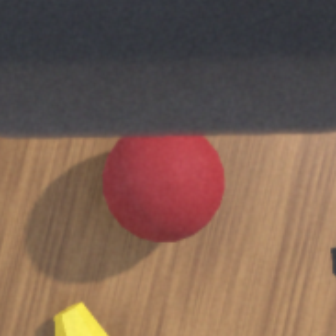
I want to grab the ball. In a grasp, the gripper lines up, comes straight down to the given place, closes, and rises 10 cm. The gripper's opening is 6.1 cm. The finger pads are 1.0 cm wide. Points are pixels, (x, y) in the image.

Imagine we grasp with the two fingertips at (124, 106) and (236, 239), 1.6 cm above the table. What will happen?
It's held firmly, and lifts cleanly.
